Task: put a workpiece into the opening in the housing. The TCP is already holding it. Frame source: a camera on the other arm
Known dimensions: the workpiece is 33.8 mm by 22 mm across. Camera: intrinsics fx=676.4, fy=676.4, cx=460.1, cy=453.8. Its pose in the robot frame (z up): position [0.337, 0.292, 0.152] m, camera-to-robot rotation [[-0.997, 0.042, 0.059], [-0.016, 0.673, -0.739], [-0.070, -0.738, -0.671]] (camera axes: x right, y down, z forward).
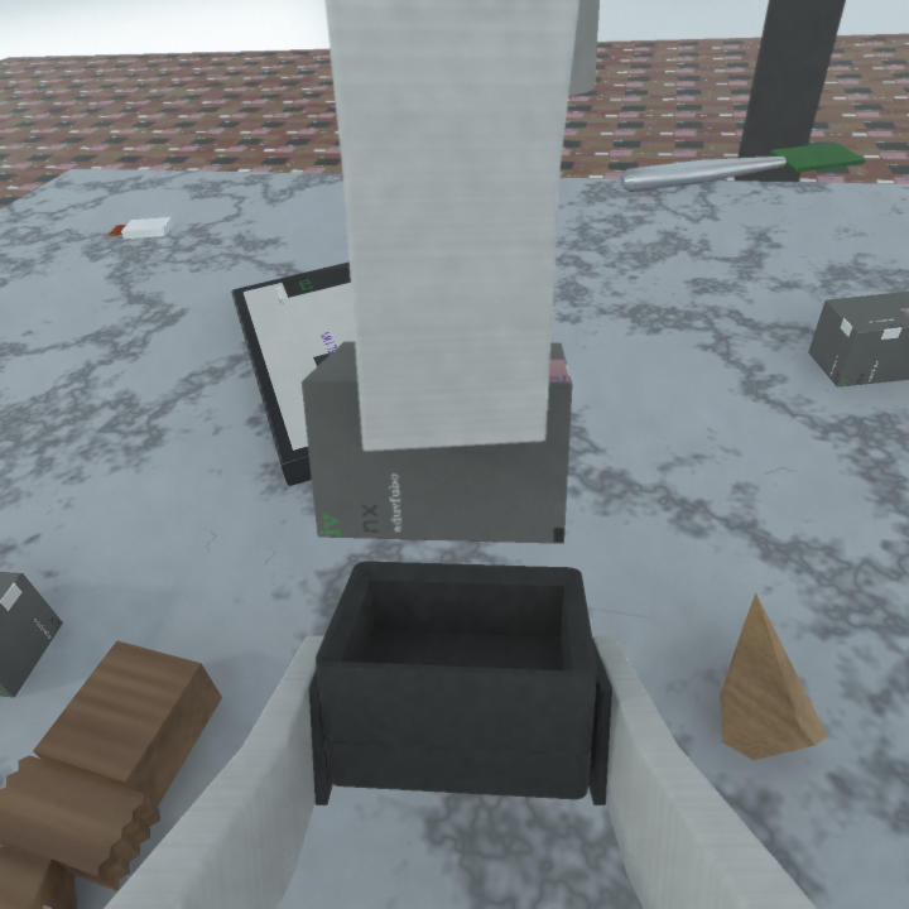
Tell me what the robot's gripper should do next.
Shift the workpiece 1.9 mm right and 1.2 mm away from the camera. Then slide it straight in.
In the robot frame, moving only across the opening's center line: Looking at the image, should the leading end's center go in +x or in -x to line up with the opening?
-x
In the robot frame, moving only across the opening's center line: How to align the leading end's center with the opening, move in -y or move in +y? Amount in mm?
1.2 mm -y
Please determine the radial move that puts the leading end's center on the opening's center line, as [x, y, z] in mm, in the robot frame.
[-1.8, -1.2, -0.6]
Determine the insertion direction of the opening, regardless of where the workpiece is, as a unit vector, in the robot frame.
[0.05, 0.35, -0.94]
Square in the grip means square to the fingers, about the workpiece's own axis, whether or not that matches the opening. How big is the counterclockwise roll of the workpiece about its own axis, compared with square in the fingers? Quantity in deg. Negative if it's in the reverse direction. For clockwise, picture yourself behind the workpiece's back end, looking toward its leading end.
-12
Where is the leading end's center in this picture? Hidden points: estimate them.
x=446, y=505
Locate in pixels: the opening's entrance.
x=461, y=611
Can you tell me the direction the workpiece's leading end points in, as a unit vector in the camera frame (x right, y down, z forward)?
[0.01, 0.93, 0.38]
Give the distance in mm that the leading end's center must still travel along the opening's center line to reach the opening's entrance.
20.0 mm
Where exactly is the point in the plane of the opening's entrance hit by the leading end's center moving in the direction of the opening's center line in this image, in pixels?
x=449, y=616
